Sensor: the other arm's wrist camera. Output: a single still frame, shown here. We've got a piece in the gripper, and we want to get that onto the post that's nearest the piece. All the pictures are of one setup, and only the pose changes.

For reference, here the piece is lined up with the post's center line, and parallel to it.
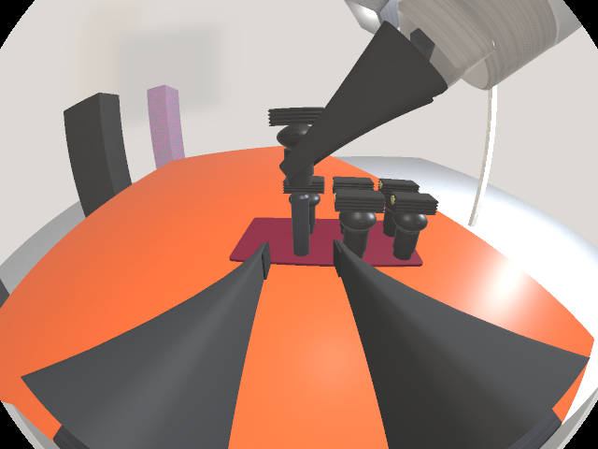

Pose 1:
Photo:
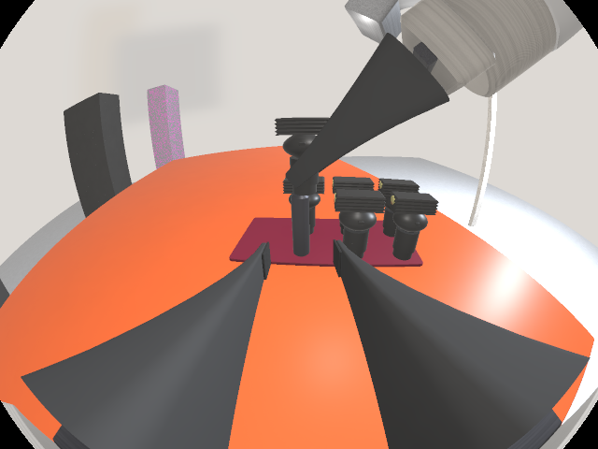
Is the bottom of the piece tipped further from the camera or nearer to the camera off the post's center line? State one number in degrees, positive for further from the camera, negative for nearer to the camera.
0

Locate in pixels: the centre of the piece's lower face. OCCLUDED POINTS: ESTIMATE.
[304, 191]

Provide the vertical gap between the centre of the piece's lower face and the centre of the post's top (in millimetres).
1.0 mm

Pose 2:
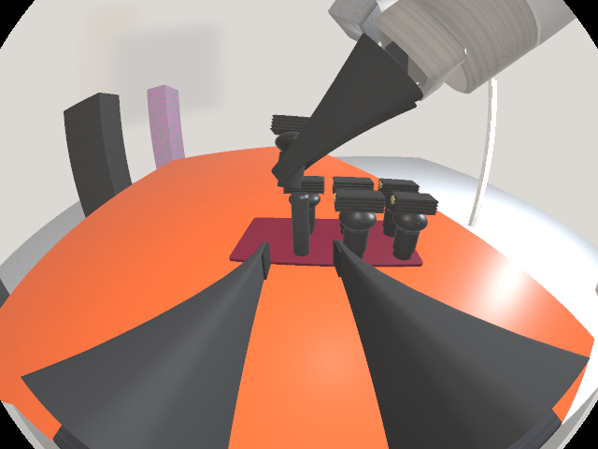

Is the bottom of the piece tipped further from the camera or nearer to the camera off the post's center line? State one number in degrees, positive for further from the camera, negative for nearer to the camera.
-19

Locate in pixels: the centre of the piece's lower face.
[288, 187]

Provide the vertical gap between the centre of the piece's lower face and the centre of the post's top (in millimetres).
3.4 mm
